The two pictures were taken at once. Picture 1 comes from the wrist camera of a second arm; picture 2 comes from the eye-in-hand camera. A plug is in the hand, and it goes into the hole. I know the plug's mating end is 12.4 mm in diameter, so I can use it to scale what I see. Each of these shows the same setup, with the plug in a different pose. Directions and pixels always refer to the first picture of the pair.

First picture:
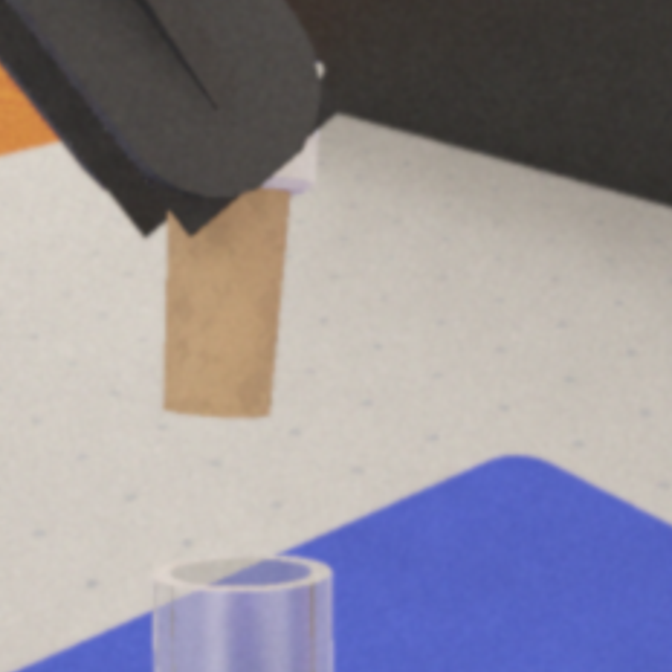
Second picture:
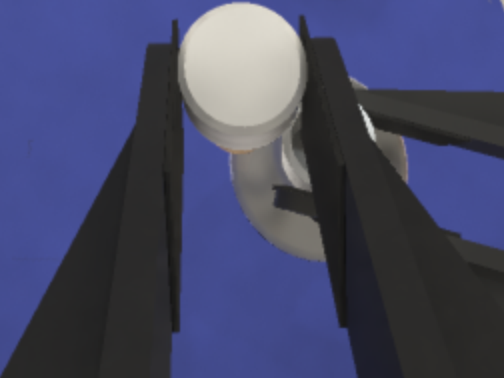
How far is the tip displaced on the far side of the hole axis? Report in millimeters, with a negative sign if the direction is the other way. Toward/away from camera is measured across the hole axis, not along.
+15.5

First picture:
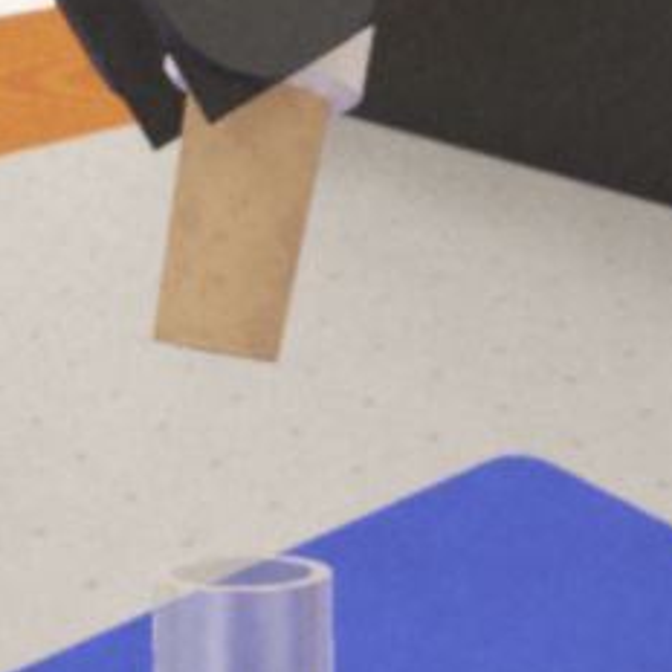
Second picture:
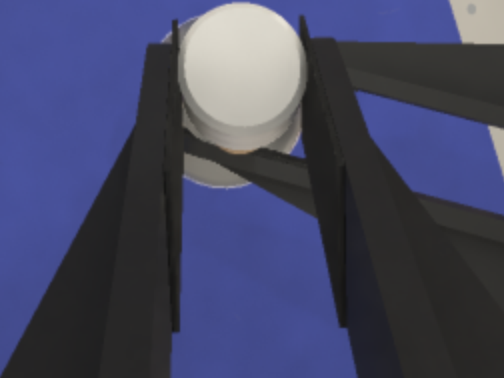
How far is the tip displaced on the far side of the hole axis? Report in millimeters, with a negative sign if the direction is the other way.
-3.9

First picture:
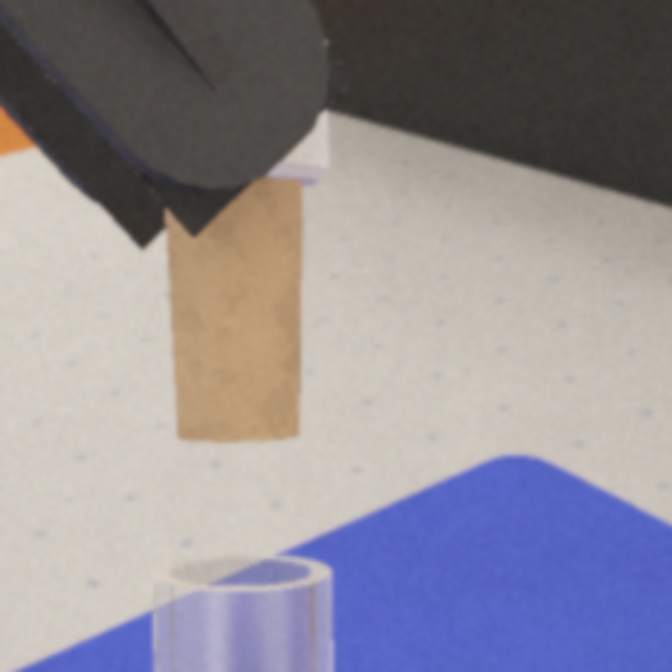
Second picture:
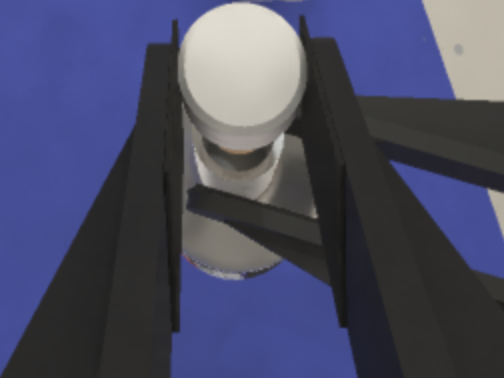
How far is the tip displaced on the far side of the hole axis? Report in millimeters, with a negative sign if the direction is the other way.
0.0

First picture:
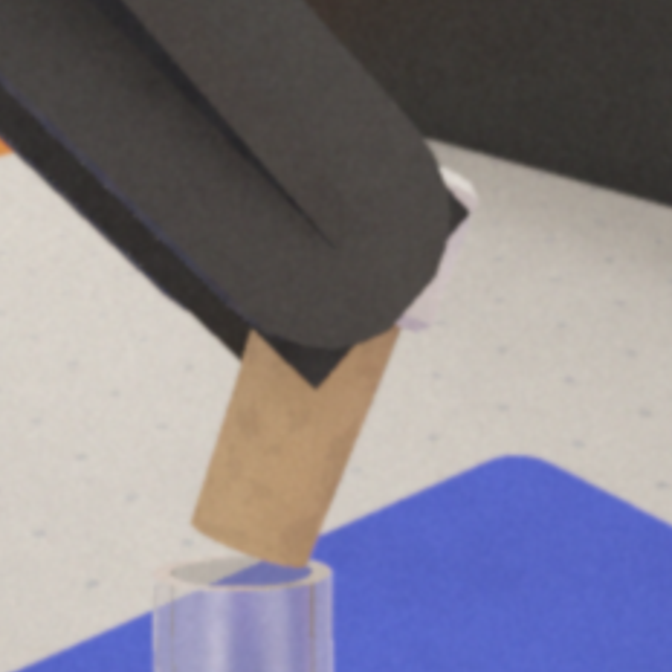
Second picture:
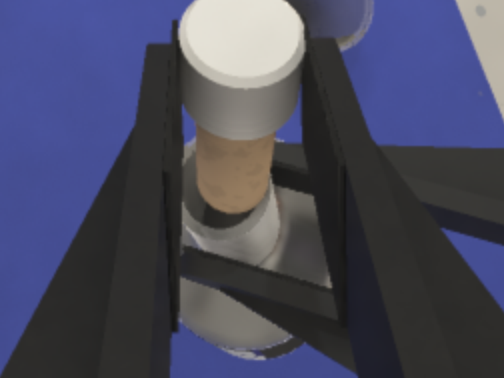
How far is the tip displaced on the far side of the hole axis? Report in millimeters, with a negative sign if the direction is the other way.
-2.1
